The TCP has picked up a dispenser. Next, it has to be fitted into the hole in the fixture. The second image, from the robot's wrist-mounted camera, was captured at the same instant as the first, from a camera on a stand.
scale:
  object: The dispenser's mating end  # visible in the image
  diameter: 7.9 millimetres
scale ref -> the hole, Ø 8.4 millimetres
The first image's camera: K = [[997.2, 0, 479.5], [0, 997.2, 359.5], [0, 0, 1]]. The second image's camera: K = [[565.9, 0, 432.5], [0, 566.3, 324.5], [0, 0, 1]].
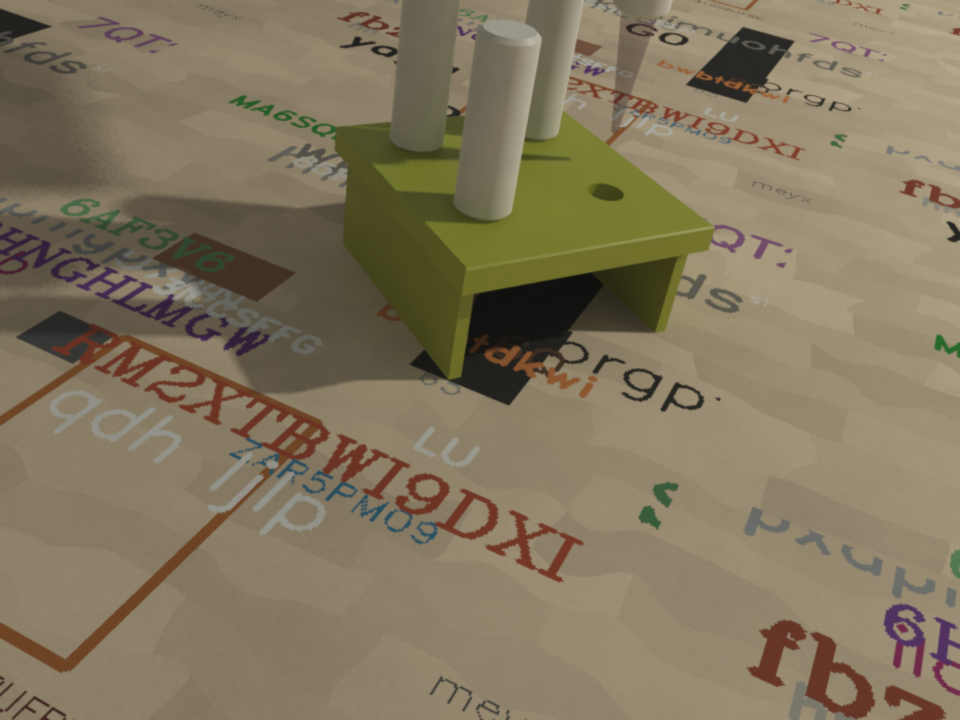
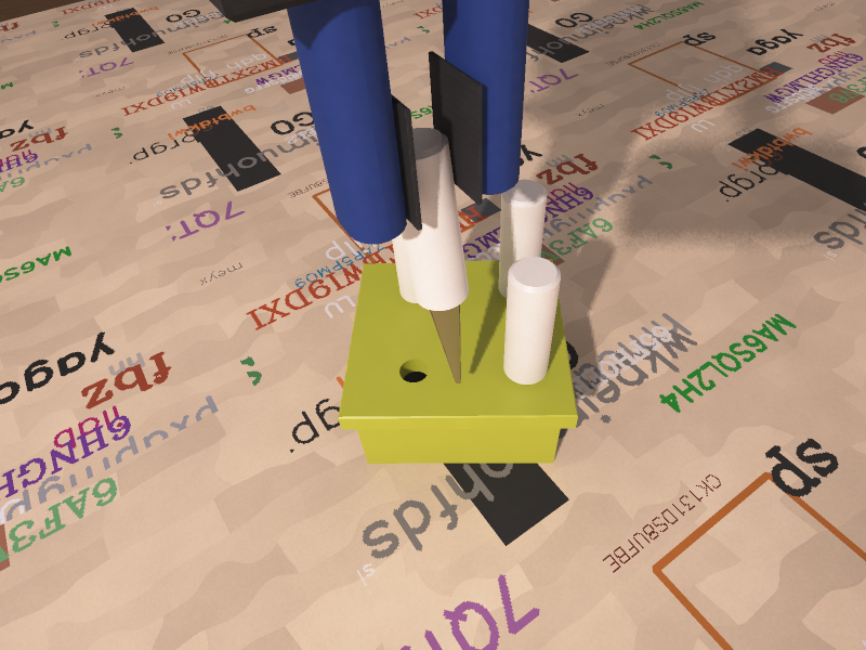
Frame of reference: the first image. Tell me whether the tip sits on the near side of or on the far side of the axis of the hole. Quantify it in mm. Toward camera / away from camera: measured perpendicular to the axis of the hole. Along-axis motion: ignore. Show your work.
The first image: tip at (614, 131), hole at (605, 192)
The second image: tip at (458, 381), hole at (414, 370)
Let g be the gap along the axis, d the offset away from the first image's camera, and s the offset to the right in the first image
s ≈ -1.1 mm
In the first image it looks 13.8 mm out along the axis: 0.9 g + 0.43 d = 13.8
In the second image it looks -4.6 mm out along the axis: 0.6 g - 0.61 d - 0.51 s = -4.6
Solving: g = 7.7 mm, d = 16.0 mm
Final answer: Far side, 16.0 mm
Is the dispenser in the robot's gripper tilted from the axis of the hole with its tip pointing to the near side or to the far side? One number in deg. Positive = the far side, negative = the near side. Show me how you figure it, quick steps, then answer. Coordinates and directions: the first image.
Tip at (614, 131)
30 mm back along its center line: (640, 6)
If it were straight, that would be at (644, 0)
The difference has a component of 5.3 px to the near side
At about 1.34 px/mm, that's 5.3 / 1.34 = 4.0 mm
Its back end leans asin(4.0 / 30) = 8° that way, so its tip points to the far side
Final answer: 8
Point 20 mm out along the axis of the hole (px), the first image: (625, 107)
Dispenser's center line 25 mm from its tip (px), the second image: (445, 311)
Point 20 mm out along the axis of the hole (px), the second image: (407, 324)
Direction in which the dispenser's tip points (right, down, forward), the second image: [0.15, 0.73, 0.67]
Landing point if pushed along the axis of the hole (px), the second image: (459, 397)
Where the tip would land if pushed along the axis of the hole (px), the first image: (607, 162)
